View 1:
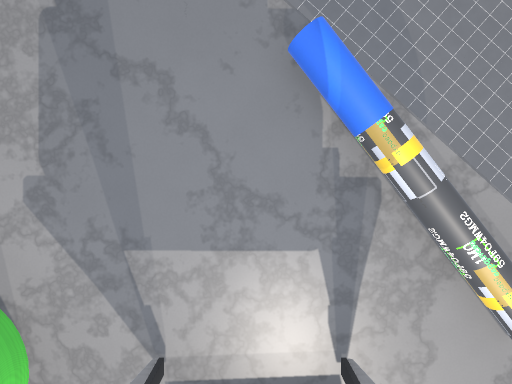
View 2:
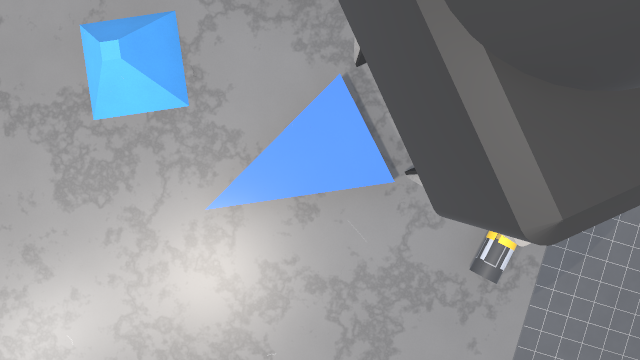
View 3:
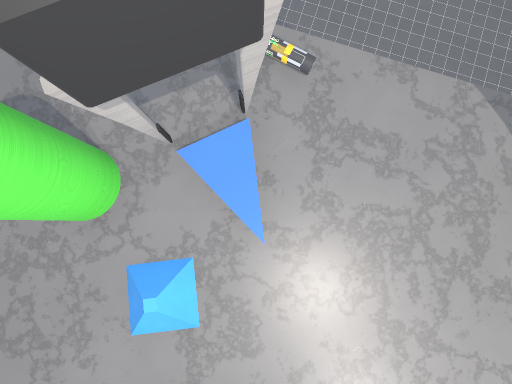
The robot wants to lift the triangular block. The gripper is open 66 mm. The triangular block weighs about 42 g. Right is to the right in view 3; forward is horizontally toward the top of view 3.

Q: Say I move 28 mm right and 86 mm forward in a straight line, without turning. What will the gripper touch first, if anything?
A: The marker
